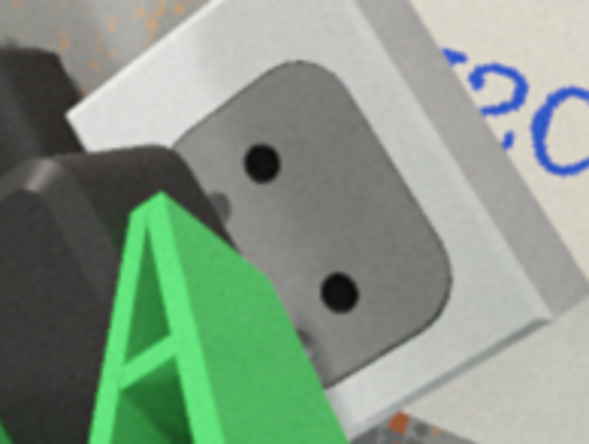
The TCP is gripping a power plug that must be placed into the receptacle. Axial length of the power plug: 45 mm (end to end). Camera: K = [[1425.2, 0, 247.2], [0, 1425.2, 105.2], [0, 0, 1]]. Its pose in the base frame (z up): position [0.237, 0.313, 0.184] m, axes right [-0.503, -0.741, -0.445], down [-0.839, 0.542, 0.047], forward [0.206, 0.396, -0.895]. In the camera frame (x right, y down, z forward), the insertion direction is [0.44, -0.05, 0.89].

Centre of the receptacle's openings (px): [300, 227]
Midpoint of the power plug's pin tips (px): [257, 275]
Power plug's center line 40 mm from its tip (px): [72, 340]
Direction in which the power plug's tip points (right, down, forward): [0.44, -0.05, 0.89]
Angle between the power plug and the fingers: 42°
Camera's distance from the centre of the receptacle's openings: 18.0 cm
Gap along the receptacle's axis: 9.4 mm
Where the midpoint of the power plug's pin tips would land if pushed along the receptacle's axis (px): [289, 264]

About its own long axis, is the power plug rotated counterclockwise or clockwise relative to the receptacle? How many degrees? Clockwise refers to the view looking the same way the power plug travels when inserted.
0°

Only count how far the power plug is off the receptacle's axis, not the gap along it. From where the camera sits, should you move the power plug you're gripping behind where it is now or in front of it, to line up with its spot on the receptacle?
In front

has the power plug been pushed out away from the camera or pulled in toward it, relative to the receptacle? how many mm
pushed out away from the camera, 3.0 mm

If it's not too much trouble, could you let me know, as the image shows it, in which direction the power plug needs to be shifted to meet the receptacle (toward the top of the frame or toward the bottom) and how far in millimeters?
Toward the top of the frame, 3.9 mm

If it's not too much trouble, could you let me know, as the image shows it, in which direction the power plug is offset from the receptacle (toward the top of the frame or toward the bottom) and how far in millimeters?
Toward the bottom of the frame, 3.9 mm

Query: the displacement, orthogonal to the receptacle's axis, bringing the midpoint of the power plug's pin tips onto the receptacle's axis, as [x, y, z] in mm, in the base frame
[3.1, -3.8, 0.0]

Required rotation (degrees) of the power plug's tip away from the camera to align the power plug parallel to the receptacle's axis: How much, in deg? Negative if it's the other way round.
0

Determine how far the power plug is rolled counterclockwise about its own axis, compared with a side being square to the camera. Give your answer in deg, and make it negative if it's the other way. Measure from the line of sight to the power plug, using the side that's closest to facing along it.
13

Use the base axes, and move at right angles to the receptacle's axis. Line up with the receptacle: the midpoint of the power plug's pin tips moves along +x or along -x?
+x

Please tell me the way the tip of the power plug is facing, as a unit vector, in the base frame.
[0.00, 0.00, -1.00]

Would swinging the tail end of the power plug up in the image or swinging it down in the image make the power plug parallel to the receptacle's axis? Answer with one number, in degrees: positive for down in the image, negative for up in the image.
0
